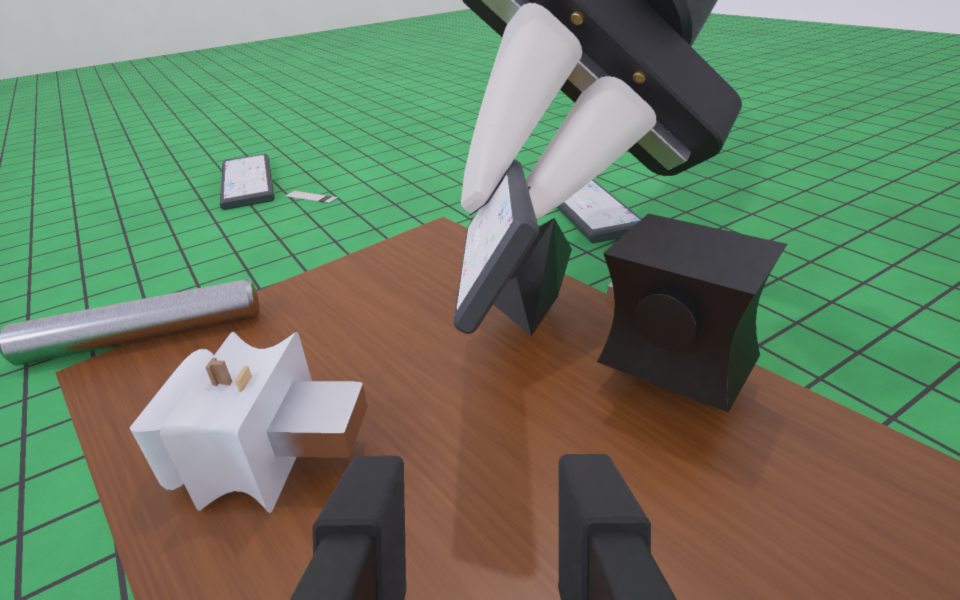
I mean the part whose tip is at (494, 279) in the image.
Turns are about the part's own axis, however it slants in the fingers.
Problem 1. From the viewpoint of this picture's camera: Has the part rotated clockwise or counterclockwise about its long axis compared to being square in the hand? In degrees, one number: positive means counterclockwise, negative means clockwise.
8.8
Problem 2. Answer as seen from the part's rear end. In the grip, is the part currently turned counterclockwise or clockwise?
clockwise
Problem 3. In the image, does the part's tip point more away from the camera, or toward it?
toward
